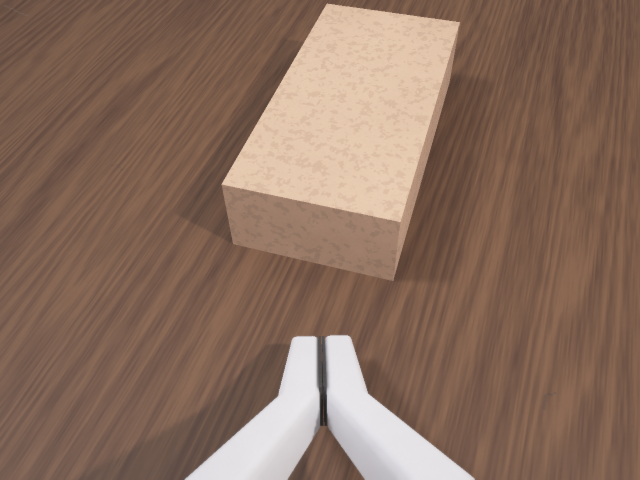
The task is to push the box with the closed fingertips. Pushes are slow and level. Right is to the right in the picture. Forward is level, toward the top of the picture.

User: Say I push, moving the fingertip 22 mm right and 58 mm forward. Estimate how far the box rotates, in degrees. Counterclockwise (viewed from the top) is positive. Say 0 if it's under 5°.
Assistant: 14

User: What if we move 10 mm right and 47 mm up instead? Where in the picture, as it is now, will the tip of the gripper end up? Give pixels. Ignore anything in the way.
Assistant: (368, 233)

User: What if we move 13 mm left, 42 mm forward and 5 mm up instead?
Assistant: (278, 221)
